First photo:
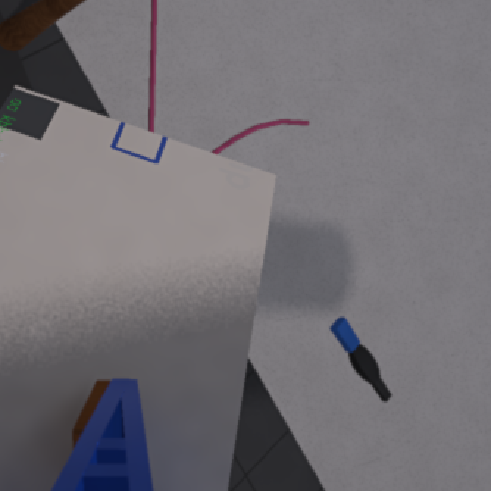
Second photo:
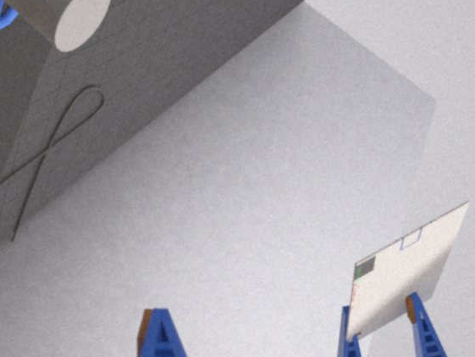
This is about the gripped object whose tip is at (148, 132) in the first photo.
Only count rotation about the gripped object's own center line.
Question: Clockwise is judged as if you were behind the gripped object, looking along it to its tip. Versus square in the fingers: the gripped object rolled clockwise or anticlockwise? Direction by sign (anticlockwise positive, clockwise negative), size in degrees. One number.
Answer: -20
